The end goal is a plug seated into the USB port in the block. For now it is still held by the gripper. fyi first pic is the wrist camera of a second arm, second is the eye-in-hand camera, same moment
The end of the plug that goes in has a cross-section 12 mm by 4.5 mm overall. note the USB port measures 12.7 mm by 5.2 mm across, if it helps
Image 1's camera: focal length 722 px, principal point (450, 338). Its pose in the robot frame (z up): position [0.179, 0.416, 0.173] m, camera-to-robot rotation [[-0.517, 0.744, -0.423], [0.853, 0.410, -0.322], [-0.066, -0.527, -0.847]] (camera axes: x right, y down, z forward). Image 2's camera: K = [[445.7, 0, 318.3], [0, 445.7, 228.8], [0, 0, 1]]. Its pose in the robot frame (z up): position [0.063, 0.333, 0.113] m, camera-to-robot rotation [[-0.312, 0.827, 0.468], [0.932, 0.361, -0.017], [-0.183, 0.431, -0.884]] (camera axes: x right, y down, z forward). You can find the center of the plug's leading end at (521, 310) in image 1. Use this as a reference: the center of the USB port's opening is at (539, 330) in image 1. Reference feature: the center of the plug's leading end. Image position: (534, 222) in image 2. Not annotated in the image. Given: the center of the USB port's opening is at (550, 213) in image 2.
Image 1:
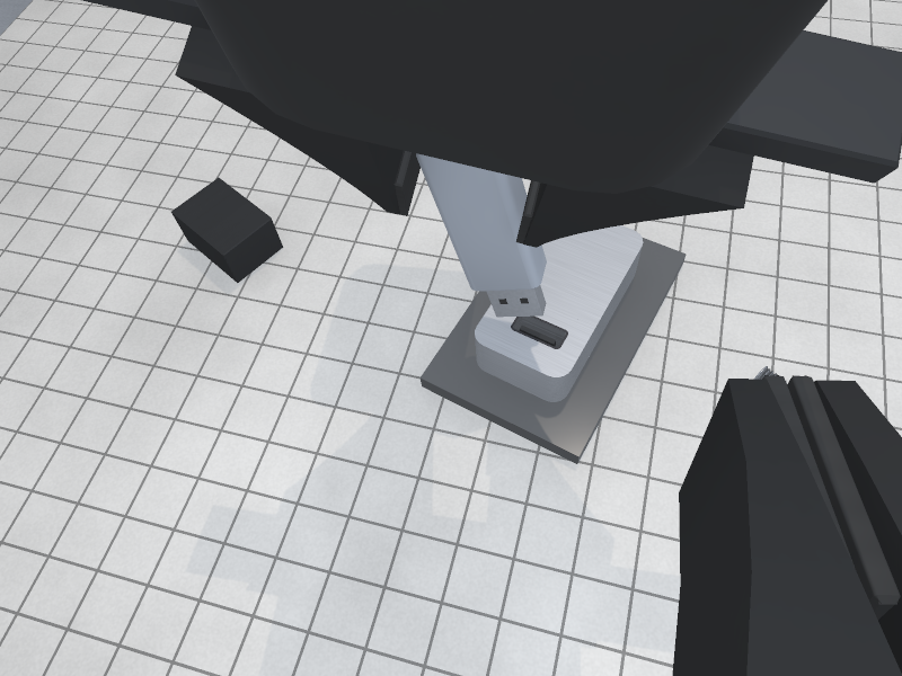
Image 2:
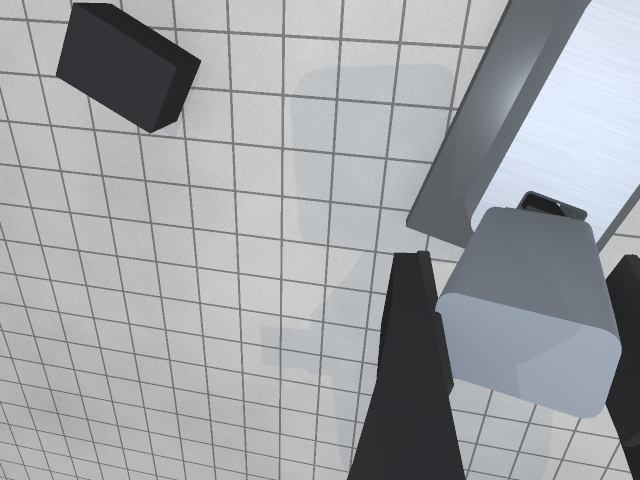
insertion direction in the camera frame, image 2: [0.18, -0.43, 0.88]

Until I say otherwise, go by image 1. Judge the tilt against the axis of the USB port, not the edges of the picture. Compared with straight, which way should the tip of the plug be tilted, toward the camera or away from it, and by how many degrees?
Away from the camera, 10°
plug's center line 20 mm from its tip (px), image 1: (499, 250)
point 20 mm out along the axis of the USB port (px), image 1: (542, 283)

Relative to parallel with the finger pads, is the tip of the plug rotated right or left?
right
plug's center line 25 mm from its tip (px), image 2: (528, 264)
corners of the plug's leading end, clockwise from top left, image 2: (505, 206), (570, 217), (565, 238), (501, 227)
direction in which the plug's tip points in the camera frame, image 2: [0.45, -0.27, 0.85]

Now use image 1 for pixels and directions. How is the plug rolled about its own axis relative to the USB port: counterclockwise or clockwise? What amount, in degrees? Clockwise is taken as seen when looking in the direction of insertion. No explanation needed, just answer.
counterclockwise, 17°

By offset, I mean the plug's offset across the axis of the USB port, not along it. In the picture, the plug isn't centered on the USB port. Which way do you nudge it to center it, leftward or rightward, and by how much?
Rightward, 4.7 mm

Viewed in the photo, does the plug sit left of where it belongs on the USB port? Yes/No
Yes

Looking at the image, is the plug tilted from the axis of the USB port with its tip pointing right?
yes
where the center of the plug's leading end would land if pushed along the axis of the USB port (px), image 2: (527, 209)

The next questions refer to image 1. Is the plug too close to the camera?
No.
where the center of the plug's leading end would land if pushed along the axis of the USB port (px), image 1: (520, 325)
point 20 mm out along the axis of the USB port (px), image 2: (582, 259)

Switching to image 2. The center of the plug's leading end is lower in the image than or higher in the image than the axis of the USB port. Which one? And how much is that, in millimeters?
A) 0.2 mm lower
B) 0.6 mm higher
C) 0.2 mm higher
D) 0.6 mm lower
B

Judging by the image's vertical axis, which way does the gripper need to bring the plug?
Down
